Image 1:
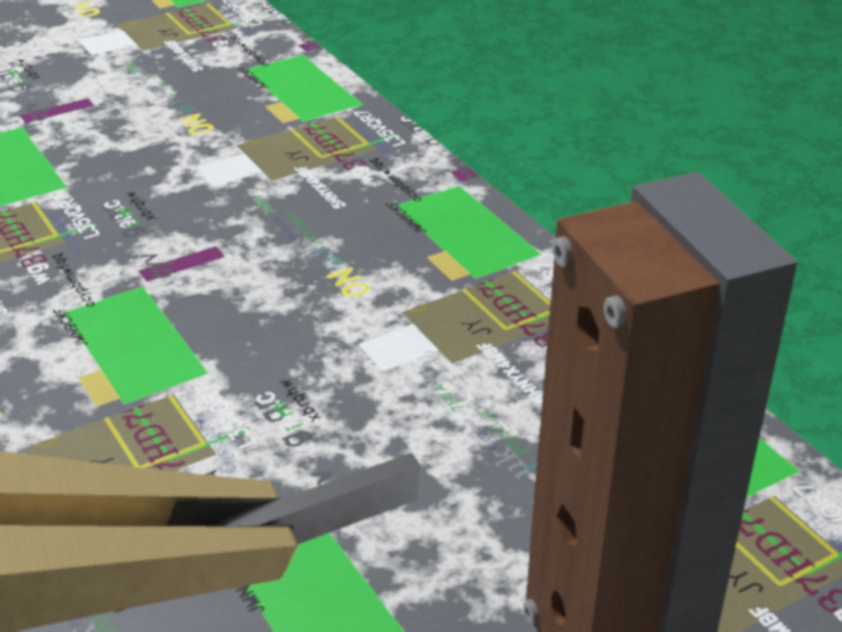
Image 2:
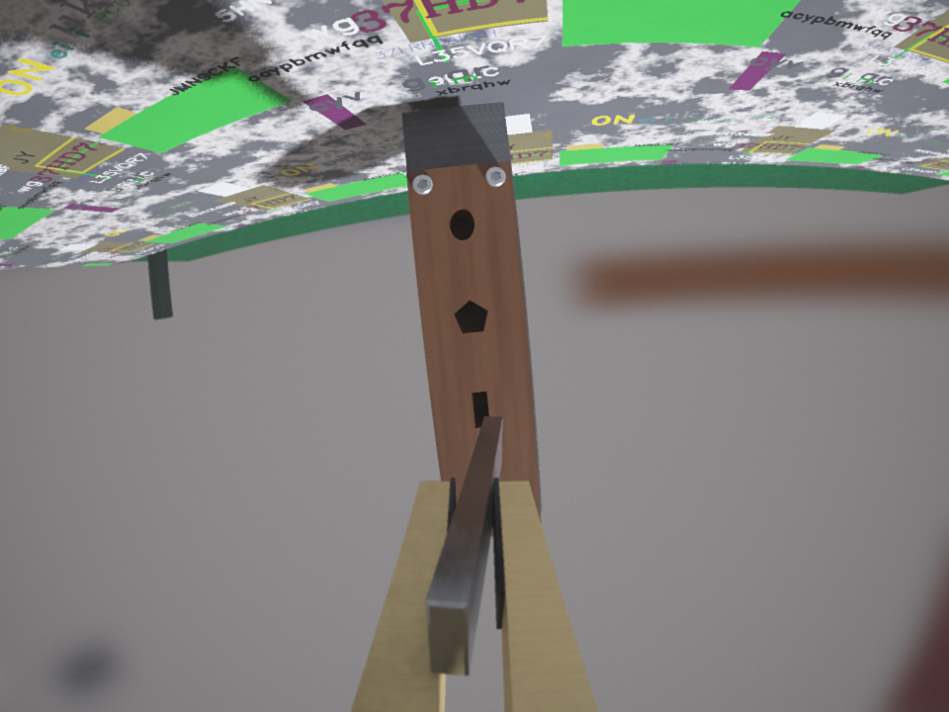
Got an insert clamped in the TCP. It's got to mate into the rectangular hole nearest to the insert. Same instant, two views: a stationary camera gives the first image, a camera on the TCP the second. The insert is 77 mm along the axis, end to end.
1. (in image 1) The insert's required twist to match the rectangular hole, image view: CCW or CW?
CCW

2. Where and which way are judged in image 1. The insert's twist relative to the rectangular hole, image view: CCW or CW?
CW

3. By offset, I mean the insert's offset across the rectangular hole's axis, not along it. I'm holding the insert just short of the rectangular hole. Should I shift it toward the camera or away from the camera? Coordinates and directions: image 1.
I should shift it toward the camera.

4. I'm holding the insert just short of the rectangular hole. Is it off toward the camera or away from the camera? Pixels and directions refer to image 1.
It's off away from the camera.

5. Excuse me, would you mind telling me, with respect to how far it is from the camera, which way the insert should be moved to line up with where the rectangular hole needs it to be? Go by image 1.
Nearer the camera

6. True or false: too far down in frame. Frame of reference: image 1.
False

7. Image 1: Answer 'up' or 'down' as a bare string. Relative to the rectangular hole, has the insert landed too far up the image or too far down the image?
up

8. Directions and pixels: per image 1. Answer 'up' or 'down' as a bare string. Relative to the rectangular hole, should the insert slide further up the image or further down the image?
down

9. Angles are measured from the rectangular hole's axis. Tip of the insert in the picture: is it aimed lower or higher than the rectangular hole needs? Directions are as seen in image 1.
higher

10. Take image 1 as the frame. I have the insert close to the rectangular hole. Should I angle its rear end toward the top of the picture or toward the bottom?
Top

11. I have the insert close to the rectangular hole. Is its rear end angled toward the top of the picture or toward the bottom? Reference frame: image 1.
Bottom

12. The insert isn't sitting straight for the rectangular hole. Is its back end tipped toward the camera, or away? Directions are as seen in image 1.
Toward

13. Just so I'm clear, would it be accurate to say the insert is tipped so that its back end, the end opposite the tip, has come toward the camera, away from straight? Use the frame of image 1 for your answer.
Yes
